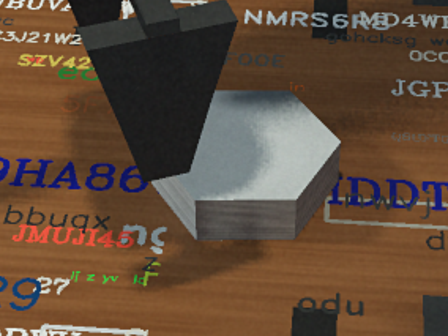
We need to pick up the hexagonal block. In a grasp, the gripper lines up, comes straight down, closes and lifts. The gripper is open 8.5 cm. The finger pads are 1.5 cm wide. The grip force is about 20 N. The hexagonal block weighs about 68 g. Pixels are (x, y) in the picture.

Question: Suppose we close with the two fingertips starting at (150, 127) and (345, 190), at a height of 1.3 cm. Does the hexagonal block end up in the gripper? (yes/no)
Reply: yes
